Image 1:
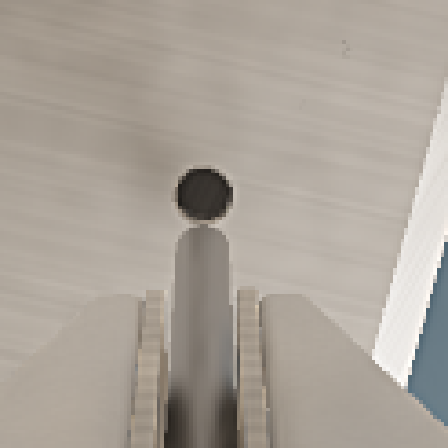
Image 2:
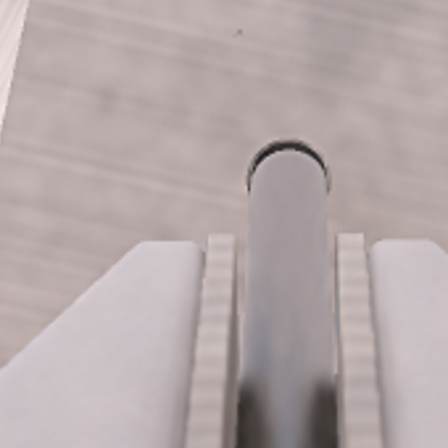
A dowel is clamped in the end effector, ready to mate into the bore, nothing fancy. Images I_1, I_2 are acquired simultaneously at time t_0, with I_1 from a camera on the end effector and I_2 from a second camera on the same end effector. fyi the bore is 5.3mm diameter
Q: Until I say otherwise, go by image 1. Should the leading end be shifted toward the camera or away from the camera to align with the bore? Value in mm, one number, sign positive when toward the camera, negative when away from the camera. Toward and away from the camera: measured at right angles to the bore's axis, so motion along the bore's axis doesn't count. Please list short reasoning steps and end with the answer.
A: Image 1: leading end at (202, 248), bore at (203, 195)
Image 2: leading end at (289, 184), bore at (289, 179)
Let g be the gap along the axis, d the offset away from image 1's camera, and s the offset to the right in image 1
s ≈ 0.0 mm
In image 1 it looks 4.9 mm out along the axis: 0.25 g + 0.97 d = 4.9
In image 2 it looks 0.3 mm out along the axis: 0.28 g - 0.96 d = 0.3
Solving: g = 9.8 mm, d = 2.5 mm
=> 2.5
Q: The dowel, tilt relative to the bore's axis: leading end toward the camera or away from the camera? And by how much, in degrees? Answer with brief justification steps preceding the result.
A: If it were straight, the dowel would be seen about 16° from end-on
It's seen about 16° from end-on
Its back end leans 16 - 16 = 0°
=> 0 degrees
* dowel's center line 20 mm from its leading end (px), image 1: (202, 318)
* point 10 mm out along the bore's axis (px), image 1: (203, 223)
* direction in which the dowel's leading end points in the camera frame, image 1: [-0.01, -0.23, 0.97]
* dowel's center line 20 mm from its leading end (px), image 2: (288, 283)
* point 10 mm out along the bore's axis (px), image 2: (288, 223)
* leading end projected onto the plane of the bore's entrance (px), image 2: (289, 144)
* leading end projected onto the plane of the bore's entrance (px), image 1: (203, 221)
